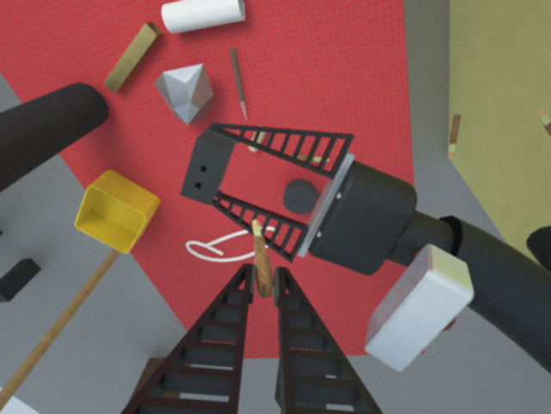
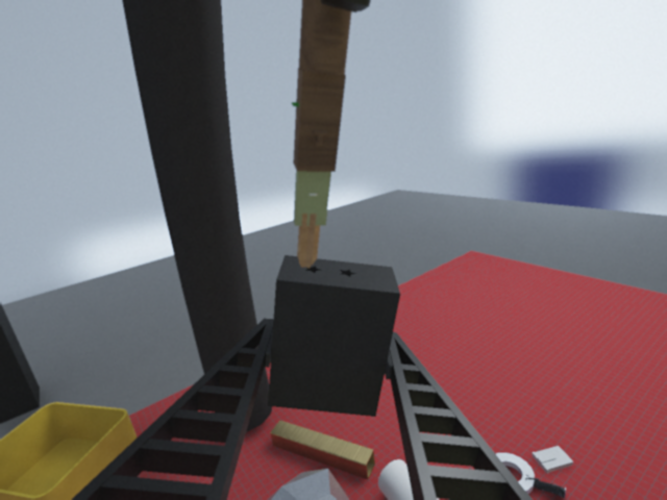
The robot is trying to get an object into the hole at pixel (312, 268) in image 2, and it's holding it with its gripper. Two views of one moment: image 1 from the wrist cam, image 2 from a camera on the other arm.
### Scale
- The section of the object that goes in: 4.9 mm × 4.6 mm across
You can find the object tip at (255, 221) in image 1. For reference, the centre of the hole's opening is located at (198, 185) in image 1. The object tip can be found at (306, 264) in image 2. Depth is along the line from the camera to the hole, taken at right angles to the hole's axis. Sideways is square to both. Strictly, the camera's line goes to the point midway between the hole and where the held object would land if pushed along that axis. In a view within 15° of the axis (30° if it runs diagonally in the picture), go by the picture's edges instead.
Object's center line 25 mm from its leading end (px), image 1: (258, 242)
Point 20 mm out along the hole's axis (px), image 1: (191, 196)

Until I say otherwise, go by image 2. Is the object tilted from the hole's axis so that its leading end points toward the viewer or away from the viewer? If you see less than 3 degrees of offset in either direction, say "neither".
Away

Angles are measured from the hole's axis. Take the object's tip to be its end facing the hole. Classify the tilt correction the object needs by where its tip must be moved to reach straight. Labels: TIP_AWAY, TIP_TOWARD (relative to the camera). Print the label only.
TIP_TOWARD
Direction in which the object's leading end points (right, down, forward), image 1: [-0.13, -0.45, 0.88]
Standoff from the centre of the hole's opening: 21 mm
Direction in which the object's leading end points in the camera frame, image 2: [-0.10, 0.86, 0.51]

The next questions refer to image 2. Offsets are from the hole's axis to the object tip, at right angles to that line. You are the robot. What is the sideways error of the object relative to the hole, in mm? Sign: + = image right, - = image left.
-2 mm

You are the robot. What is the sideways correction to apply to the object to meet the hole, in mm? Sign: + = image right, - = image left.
+2 mm
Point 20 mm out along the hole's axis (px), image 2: (317, 216)

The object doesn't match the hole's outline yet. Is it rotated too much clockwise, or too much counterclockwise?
It's rotated too much counterclockwise.
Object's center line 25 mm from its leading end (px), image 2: (314, 163)
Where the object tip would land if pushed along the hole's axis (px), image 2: (299, 337)

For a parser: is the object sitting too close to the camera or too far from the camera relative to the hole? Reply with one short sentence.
It is too close to the camera.

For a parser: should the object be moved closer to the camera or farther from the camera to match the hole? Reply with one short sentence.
It should be moved farther from the camera.
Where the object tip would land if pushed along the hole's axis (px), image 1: (257, 208)
